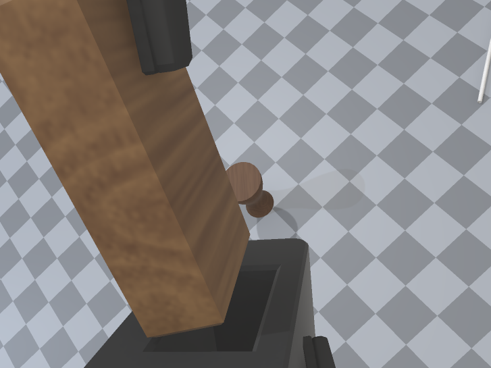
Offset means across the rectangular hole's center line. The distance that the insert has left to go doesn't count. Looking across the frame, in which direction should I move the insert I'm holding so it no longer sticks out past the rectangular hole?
To the right.

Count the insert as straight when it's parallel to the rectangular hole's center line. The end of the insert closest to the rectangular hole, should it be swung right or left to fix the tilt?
It should be swung left.

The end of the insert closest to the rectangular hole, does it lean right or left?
It leans right.

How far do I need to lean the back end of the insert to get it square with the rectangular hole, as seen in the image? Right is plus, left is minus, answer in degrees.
14°

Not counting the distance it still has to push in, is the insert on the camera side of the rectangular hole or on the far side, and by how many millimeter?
On the far side, 1.2 mm.

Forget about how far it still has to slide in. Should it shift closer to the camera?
Yes

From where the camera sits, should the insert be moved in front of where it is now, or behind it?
in front

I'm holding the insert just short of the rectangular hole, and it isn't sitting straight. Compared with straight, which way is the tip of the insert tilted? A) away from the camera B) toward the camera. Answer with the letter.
A

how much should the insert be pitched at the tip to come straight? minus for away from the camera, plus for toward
+5°

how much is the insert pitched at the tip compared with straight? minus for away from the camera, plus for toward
-5°
